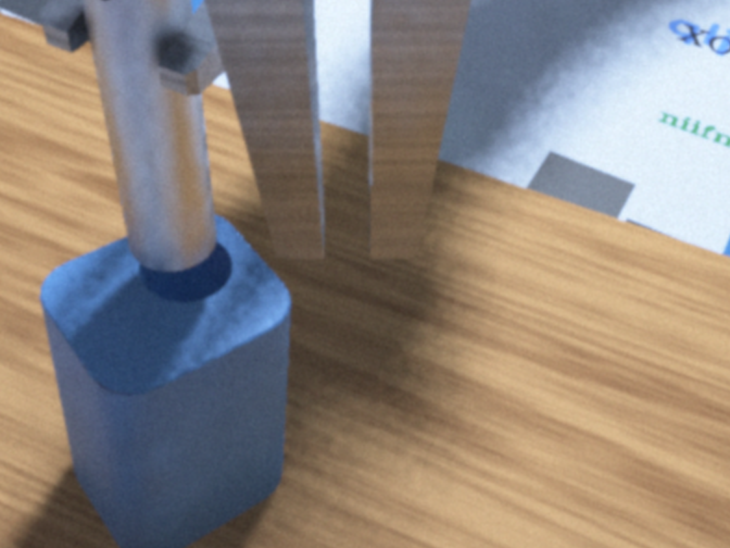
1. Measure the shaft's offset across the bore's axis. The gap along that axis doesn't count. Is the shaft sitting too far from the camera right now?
No
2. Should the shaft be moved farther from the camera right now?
Yes
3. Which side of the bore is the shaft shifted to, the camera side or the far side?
The camera side, 3.4 mm.
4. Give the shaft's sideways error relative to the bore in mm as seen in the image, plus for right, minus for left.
-2.4 mm
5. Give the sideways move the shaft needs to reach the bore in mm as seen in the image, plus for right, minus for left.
+2.4 mm
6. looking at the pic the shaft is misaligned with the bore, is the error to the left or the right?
to the left
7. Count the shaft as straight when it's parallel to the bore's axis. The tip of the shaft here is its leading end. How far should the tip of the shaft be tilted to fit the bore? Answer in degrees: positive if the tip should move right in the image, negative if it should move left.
-3°
